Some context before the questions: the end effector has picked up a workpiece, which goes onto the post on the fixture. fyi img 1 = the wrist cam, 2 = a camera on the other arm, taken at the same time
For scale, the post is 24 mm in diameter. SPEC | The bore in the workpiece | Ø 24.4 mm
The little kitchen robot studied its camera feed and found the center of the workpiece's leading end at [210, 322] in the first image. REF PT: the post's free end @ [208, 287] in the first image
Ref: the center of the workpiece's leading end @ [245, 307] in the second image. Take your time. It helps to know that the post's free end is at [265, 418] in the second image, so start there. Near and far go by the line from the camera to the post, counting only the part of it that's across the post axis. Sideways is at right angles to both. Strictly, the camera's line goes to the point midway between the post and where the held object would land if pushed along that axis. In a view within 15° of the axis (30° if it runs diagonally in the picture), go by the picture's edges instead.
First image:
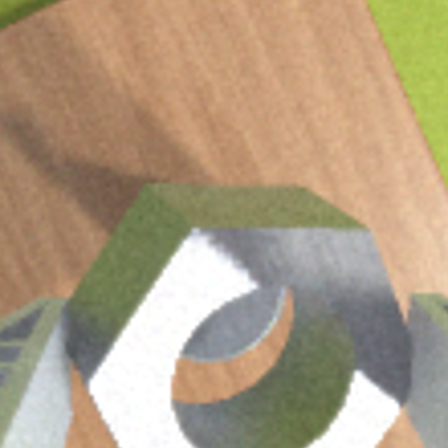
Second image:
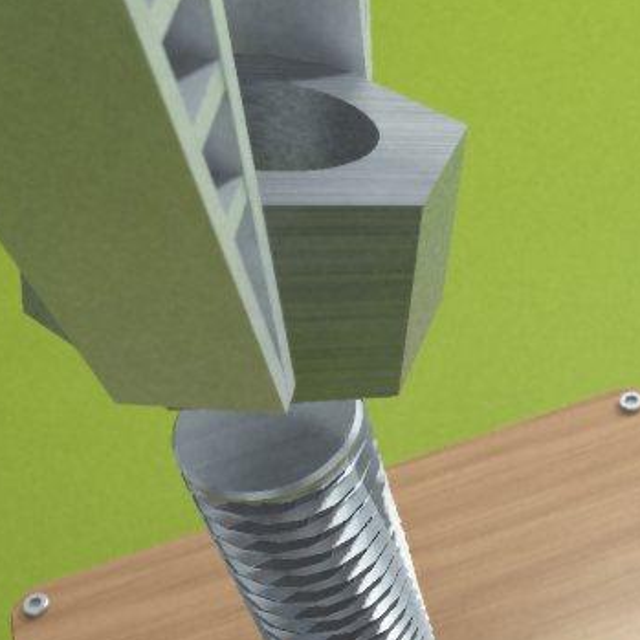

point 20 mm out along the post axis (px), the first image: [210, 303]
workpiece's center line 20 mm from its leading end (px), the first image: [263, 379]
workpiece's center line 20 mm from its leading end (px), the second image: [253, 124]
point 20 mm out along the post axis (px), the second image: [216, 296]
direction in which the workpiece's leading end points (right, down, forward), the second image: [-0.16, 0.79, 0.59]
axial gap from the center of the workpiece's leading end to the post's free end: 18.4 mm
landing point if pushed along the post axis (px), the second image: [287, 419]
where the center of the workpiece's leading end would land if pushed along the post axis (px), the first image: [208, 305]

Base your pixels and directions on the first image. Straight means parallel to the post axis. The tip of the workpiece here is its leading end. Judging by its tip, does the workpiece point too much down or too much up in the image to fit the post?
up

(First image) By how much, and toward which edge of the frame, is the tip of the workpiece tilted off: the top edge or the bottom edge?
13° toward the top edge

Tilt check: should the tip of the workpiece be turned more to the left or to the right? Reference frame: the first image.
right

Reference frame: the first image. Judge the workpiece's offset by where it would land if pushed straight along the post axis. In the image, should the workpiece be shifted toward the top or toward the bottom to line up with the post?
Toward the top

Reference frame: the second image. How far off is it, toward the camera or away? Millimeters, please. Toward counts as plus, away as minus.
+1.2 mm

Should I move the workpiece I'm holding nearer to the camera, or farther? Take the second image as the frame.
I should move it farther.
